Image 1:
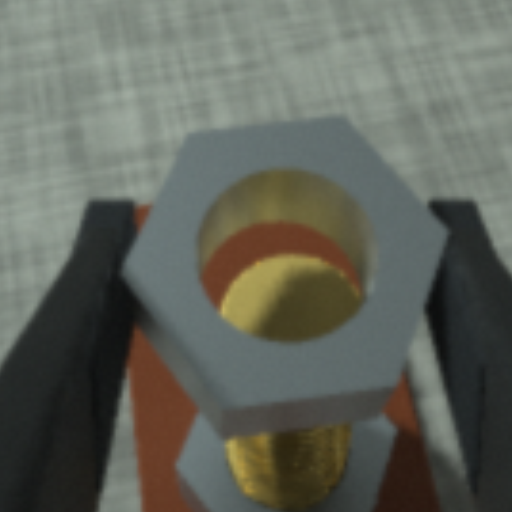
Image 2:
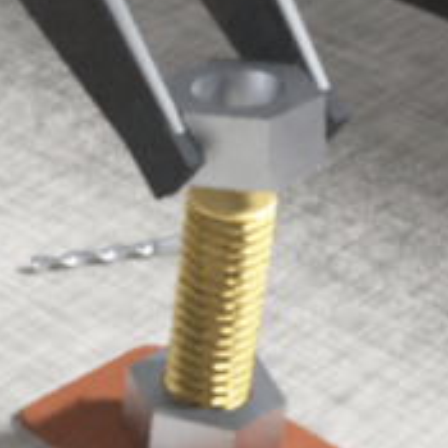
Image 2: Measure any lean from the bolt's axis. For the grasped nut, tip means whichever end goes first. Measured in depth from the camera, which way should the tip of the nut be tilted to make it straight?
Away from the camera
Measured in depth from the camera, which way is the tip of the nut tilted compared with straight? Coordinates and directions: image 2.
Toward the camera
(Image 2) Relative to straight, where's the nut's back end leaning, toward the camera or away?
It's leaning away from the camera.
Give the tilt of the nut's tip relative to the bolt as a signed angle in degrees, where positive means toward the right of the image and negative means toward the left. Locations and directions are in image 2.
+7°
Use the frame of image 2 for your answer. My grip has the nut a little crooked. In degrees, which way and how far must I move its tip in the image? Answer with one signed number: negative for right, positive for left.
7°
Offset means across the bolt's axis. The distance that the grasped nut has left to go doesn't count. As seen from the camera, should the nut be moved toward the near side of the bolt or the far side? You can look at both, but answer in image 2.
near
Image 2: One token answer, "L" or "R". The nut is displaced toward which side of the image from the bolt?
R
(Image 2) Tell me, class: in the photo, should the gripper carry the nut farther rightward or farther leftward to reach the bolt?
It should carry it farther leftward.
